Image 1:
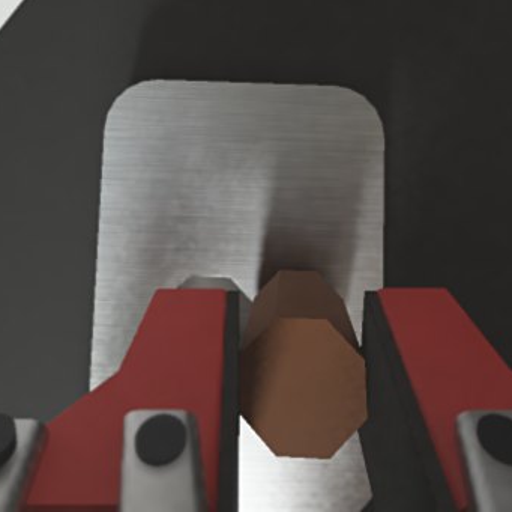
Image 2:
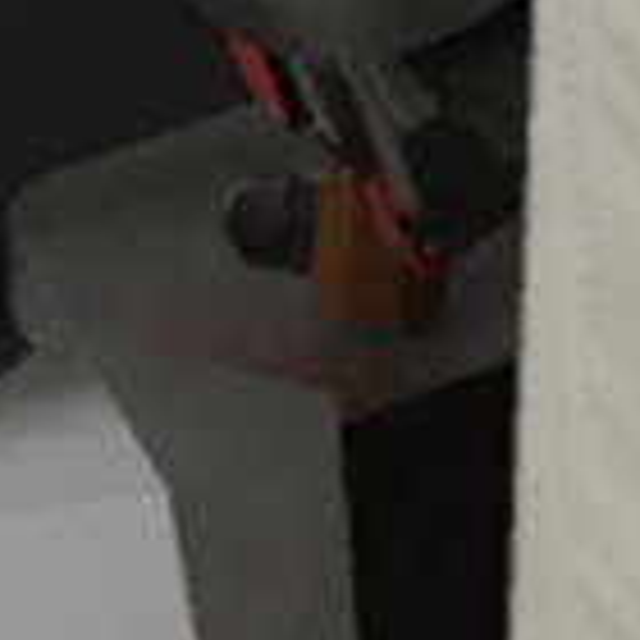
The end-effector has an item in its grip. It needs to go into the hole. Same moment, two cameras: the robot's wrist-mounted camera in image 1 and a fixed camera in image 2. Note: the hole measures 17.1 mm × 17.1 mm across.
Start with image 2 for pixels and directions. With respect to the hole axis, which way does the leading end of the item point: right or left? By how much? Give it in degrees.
left, 1°
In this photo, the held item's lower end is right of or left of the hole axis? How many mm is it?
right, 11.3 mm
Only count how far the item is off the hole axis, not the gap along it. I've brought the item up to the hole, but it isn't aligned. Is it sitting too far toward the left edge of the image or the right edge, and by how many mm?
The right edge, 11.3 mm
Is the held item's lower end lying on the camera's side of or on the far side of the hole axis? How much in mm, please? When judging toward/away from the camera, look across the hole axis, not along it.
camera's side, 11.9 mm
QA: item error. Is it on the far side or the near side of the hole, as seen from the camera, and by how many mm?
Near side, 11.9 mm
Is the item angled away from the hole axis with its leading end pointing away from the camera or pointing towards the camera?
towards
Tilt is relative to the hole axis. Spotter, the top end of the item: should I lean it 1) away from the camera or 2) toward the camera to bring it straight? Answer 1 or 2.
2
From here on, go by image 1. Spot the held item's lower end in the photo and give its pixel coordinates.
(298, 317)
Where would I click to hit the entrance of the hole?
(209, 326)
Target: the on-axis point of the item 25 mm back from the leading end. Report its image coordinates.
(300, 374)
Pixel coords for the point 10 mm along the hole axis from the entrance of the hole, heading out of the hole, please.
(206, 351)
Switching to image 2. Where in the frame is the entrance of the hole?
(295, 221)
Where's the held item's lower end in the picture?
(381, 285)
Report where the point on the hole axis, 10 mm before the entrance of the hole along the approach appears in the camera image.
(299, 163)
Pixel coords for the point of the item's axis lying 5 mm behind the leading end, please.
(385, 252)
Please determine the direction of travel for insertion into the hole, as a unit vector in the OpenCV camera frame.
[0.02, 0.66, 0.75]
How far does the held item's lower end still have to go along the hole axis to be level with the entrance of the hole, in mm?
2.2 mm
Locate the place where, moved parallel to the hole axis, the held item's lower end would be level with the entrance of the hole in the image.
(380, 298)
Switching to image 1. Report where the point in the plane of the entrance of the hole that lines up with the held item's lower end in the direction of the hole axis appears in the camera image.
(297, 313)
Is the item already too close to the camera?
Yes
